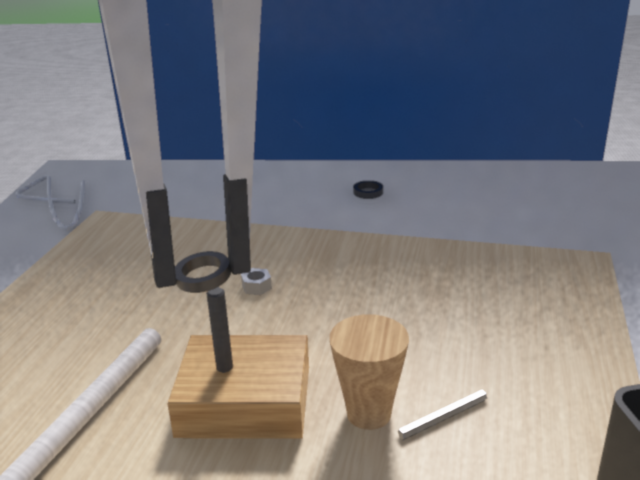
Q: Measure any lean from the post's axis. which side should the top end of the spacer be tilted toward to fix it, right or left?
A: right

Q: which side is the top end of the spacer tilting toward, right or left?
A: left

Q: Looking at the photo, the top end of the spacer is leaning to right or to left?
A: left

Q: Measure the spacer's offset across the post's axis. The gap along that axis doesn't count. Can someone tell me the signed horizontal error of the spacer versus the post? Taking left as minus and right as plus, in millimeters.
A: -4.0 mm

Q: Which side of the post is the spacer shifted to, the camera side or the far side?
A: The camera side, 5.0 mm.

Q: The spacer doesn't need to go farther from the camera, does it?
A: Yes, it does.

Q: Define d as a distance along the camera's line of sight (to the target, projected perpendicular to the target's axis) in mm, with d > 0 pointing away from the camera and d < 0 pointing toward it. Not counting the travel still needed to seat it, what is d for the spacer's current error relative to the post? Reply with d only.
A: -5.0
